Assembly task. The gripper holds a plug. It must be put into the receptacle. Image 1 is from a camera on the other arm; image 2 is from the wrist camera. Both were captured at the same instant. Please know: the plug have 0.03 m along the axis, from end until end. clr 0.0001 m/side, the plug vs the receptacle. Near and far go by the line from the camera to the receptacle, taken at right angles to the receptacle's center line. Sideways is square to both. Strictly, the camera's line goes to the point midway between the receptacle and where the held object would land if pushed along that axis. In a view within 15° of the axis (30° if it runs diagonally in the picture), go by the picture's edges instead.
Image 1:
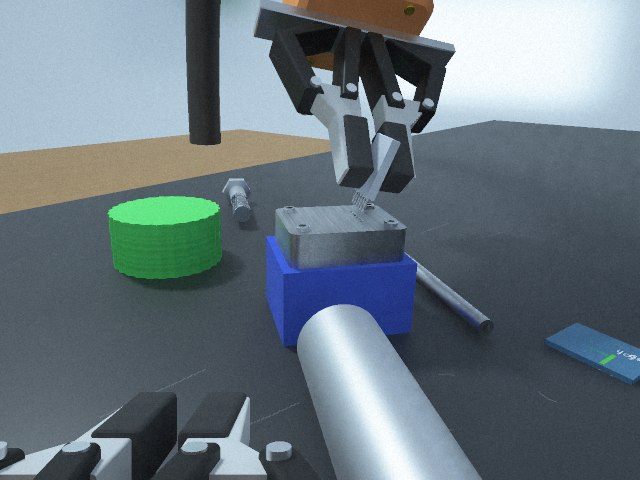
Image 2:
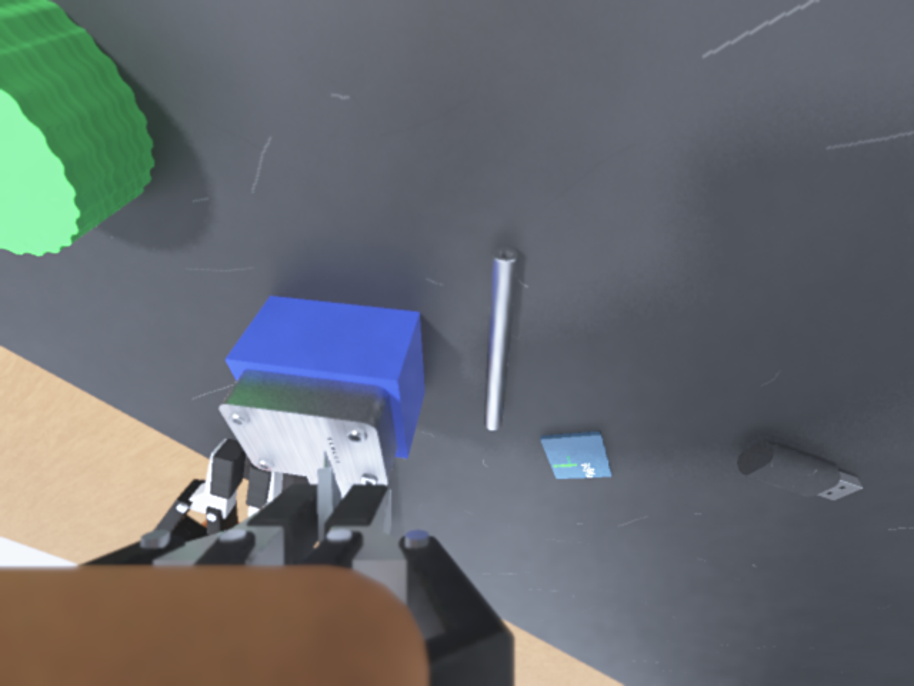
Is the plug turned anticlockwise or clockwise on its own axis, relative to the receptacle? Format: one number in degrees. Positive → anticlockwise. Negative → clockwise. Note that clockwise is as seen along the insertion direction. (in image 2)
0
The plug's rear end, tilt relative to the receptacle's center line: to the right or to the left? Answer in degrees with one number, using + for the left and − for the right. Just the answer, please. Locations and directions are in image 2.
-21
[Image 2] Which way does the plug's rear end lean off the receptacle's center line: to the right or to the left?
Right
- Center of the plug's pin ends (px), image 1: (357, 207)
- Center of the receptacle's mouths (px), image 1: (356, 216)
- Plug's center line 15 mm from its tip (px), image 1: (372, 172)
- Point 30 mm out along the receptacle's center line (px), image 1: (360, 141)
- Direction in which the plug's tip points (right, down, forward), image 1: [-0.39, 0.89, 0.24]
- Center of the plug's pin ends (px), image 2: (329, 462)
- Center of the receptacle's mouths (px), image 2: (333, 451)
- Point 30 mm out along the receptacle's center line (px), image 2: (292, 555)
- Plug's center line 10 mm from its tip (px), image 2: (330, 495)
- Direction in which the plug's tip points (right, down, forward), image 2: [-0.23, -0.71, 0.67]
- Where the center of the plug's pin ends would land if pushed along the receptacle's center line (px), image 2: (333, 451)
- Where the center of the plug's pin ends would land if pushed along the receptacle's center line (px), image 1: (356, 216)
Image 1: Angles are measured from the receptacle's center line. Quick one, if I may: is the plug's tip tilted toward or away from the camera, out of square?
Toward
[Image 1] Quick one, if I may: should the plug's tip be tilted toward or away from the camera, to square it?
Away
